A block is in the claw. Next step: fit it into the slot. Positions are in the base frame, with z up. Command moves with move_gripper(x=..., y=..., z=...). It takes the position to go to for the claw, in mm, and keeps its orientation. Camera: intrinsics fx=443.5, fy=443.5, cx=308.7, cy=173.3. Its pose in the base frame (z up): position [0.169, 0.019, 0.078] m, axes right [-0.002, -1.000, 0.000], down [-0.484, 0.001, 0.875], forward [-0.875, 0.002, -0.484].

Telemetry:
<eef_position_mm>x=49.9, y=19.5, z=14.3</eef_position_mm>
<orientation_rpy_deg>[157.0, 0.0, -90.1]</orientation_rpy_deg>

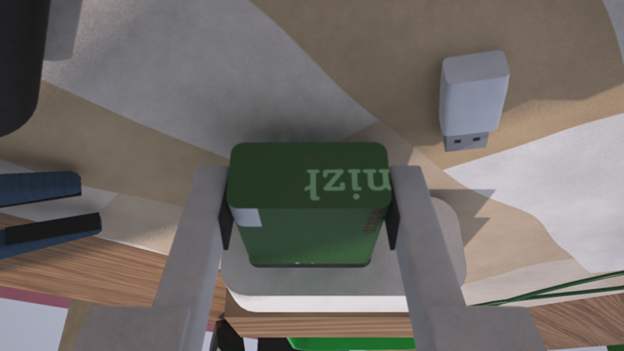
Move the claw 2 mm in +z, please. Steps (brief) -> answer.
Now at x=49.9, y=19.5, z=14.3
Move by x=0.0, y=0.0, z=2.0
x: 49.9 + 0.0 = 49.9
y: 19.5 + 0.0 = 19.5
z: 14.3 + 2.0 = 16.3
So: move_gripper(x=49.9, y=19.5, z=16.3)

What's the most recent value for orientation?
[157.0, 0.0, -90.1]

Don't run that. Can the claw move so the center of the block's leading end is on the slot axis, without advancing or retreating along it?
move_gripper(x=49.9, y=19.5, z=14.4)
